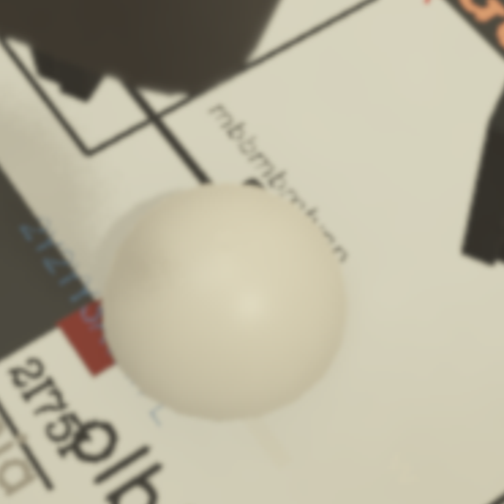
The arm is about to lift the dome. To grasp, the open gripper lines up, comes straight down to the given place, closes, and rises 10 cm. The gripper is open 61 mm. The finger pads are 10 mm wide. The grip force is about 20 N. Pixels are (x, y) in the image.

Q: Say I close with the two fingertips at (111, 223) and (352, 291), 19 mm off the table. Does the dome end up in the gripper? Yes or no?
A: No
